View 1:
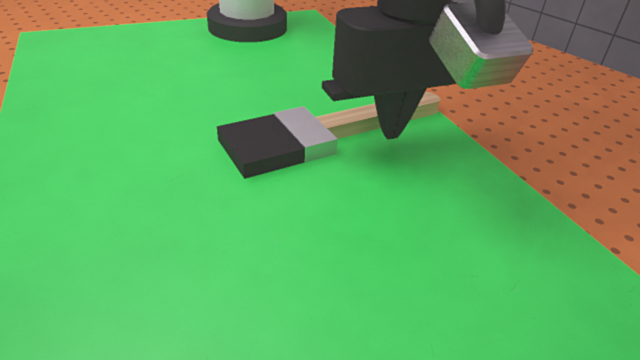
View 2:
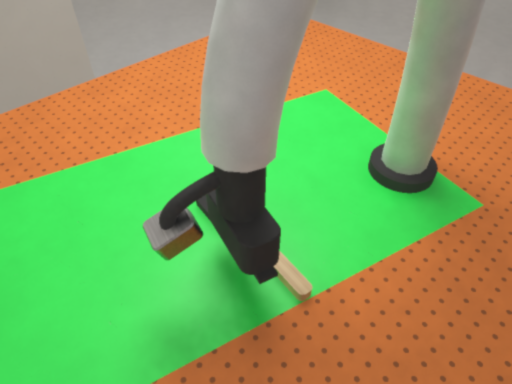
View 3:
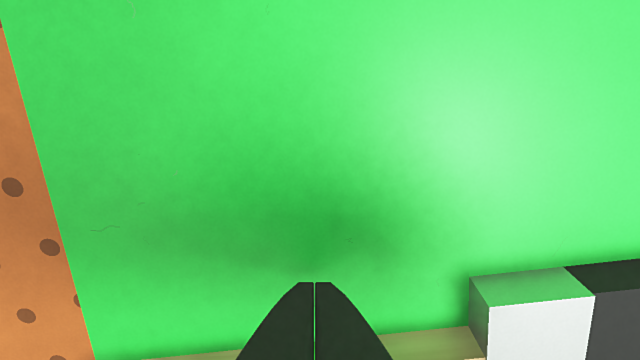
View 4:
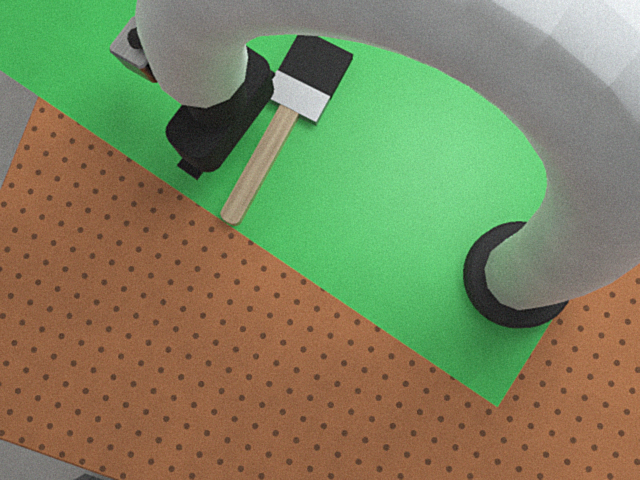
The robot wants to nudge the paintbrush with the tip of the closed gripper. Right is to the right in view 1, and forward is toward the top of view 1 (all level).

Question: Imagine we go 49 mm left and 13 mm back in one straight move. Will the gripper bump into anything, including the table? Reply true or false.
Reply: true
